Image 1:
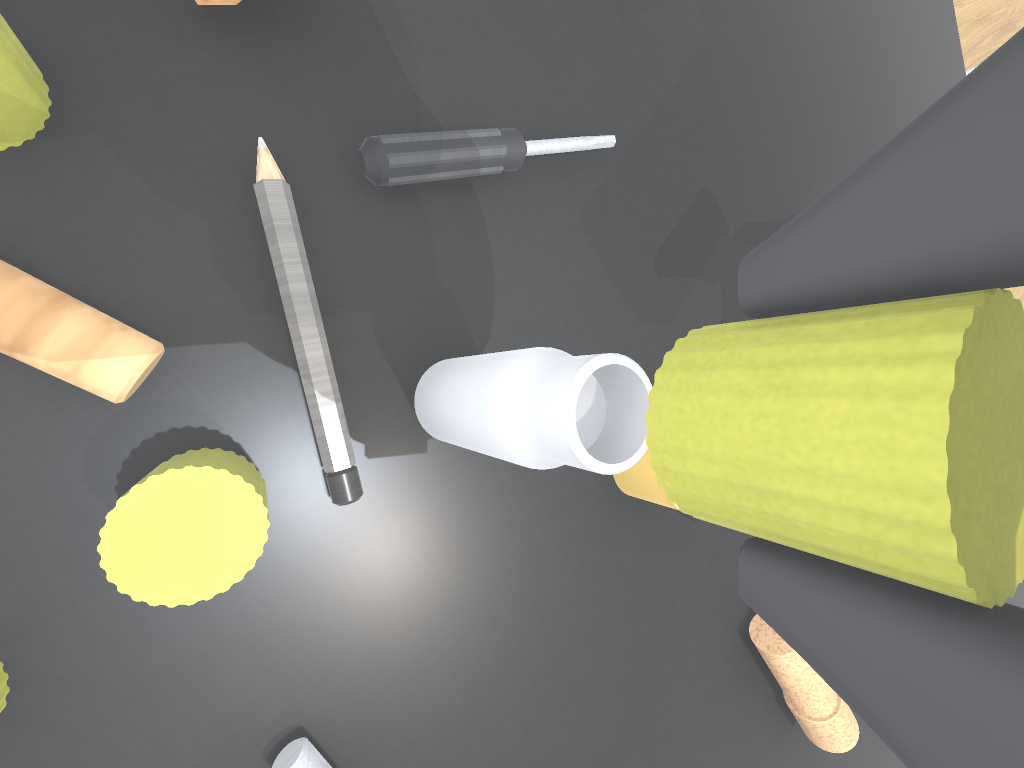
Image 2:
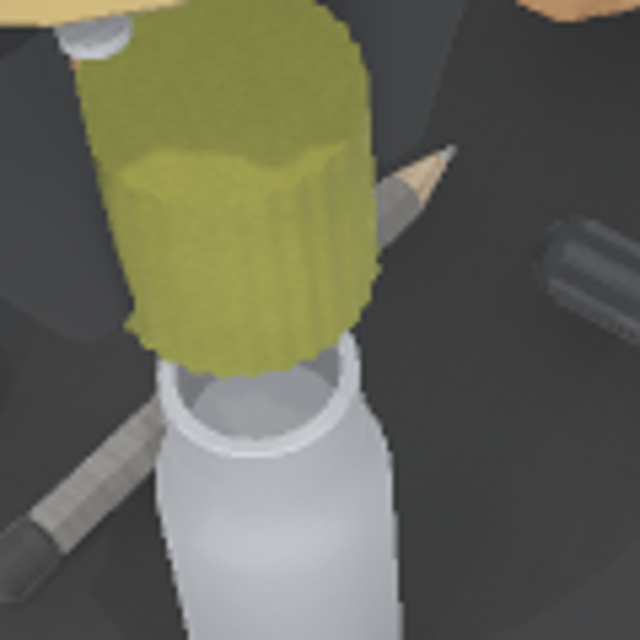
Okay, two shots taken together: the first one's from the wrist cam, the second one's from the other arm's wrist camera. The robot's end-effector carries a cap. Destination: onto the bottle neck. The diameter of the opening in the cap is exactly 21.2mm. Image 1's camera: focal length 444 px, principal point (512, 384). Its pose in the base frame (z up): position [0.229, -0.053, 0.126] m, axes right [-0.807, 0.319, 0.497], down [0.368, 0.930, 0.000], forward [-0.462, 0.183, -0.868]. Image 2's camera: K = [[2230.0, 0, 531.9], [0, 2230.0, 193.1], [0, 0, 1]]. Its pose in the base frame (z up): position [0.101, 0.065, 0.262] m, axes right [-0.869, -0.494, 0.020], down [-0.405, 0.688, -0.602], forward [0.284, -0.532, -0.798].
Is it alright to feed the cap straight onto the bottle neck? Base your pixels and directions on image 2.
Yes. It's lined up and straight, so slide it straight on.
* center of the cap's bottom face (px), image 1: (714, 421)
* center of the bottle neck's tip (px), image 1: (615, 413)
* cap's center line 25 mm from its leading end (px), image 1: (981, 444)
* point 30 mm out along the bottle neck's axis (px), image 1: (806, 430)
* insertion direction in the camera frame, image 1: [-0.50, 0.00, 0.87]
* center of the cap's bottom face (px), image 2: (244, 265)
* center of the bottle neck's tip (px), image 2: (258, 368)
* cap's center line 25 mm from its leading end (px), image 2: (220, 97)
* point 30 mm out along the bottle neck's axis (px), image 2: (232, 190)
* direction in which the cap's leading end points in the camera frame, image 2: [-0.02, 0.60, 0.80]
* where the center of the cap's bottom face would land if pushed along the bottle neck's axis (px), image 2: (259, 369)
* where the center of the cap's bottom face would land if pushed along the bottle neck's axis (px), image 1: (616, 413)
